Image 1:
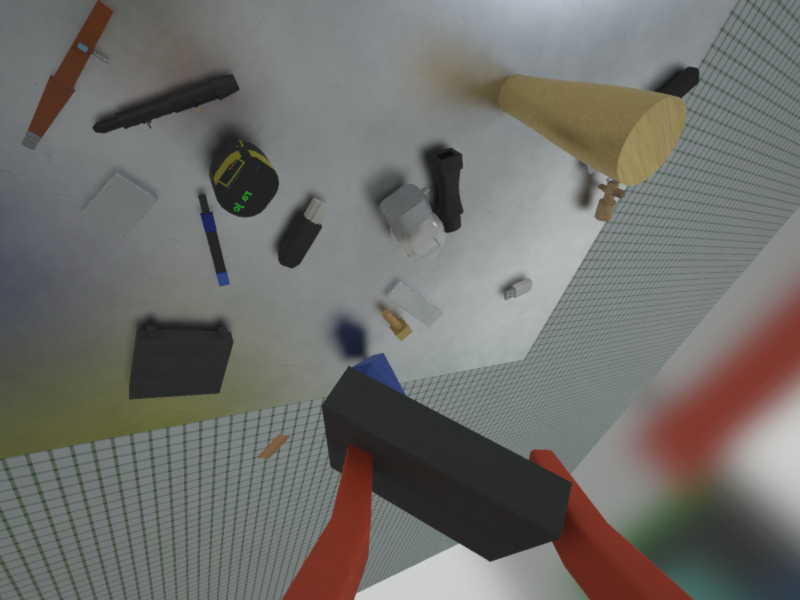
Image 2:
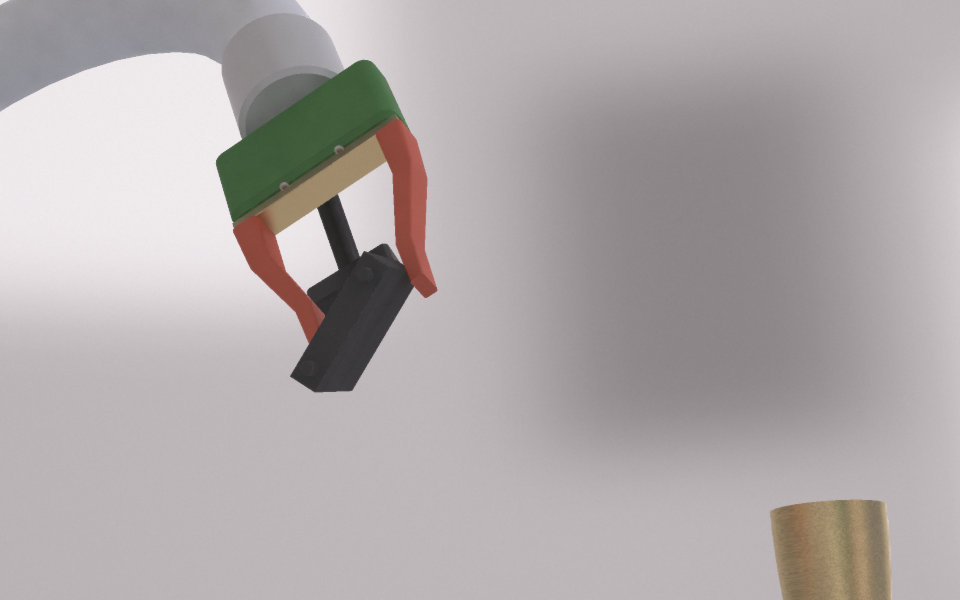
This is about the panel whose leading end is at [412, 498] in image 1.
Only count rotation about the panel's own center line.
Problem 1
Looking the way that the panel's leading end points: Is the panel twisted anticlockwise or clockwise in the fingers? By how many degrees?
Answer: clockwise, 27°

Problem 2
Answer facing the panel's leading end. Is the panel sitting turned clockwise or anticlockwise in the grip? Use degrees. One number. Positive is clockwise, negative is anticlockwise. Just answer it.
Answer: -27

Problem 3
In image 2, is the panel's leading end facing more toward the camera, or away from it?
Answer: toward

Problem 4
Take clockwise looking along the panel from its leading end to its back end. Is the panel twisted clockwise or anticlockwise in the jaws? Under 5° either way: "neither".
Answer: anticlockwise
